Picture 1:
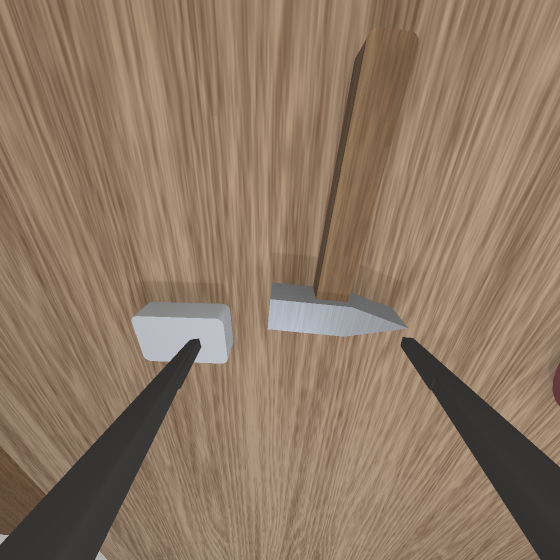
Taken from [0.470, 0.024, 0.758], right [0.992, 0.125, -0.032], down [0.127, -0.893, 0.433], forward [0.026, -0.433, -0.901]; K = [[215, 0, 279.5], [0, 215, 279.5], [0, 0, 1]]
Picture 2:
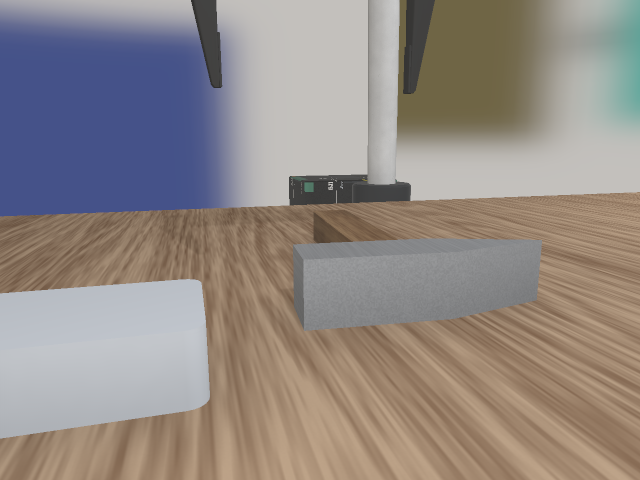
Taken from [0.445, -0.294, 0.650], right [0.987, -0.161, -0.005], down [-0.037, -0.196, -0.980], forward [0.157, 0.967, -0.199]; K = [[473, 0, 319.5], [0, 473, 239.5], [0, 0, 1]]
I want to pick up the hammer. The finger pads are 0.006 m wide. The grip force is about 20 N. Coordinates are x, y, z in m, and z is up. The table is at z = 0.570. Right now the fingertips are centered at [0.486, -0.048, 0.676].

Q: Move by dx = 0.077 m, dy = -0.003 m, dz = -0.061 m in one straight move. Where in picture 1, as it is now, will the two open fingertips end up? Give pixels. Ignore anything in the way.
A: [329, 302] and [461, 300]

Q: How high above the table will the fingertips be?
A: 0.045 m

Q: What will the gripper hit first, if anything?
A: Nothing
